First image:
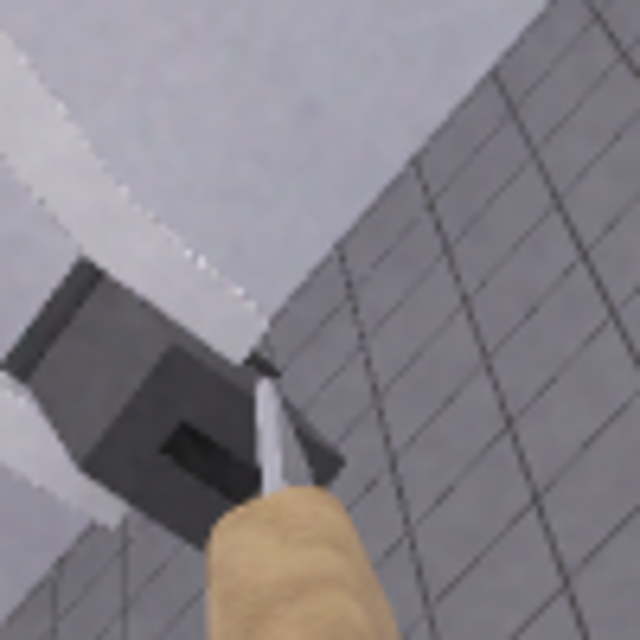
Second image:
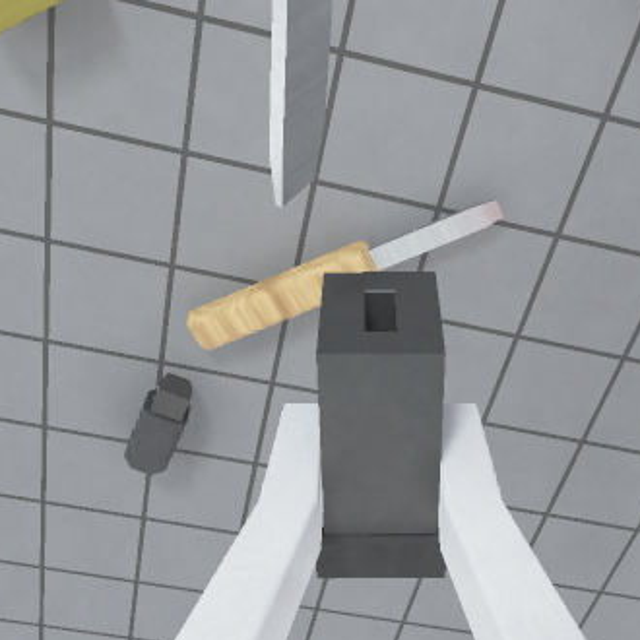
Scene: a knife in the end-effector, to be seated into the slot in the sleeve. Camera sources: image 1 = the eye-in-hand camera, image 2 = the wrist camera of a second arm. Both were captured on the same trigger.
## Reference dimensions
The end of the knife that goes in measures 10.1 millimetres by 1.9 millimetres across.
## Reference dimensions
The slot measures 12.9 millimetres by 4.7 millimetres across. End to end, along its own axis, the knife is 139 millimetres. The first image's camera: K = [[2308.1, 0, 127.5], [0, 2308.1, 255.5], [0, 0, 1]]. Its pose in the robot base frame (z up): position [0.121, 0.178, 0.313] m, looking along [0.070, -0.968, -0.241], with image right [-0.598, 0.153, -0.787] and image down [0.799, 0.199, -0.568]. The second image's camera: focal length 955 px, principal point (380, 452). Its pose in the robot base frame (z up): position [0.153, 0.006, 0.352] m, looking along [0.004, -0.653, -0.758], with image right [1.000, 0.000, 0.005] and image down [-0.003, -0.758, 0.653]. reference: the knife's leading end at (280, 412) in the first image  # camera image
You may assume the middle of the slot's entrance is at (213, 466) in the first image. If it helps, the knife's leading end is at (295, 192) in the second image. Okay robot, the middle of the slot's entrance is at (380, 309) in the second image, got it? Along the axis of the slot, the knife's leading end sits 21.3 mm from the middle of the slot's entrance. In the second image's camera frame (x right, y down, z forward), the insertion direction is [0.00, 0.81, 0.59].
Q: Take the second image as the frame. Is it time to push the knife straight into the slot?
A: No. Swing the knife's back end 6° to the left and 13° further from the camera, pivoting on its tip. Turn it 29° anticlockwise, as seen from its back end. Move the knife 11.7 mm to the right and 6.4 mm further from the camera. Then push it straight in.
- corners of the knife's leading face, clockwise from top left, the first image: (260, 380), (269, 377), (299, 445), (290, 448)
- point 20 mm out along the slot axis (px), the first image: (260, 527)
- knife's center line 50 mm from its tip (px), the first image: (300, 567)
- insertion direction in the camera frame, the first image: [-0.21, -0.24, 0.95]
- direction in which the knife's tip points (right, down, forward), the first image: [0.03, -0.19, 0.98]
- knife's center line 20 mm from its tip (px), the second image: (301, 48)
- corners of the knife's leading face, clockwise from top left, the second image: (275, 205), (308, 177), (313, 179), (281, 207)
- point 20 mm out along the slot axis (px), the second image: (380, 183)
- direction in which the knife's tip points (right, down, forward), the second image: [-0.11, 0.65, 0.76]
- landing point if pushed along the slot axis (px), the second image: (302, 331)
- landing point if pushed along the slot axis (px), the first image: (228, 355)

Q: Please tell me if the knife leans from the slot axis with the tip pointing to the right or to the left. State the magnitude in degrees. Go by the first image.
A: right, 14°

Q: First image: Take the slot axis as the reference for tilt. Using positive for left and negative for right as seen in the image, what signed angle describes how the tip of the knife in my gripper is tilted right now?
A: -14°

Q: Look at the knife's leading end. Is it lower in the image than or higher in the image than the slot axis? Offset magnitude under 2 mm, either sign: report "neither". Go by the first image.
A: higher

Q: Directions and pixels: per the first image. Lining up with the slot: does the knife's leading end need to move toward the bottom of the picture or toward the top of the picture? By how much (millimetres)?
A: down, 13.3 mm
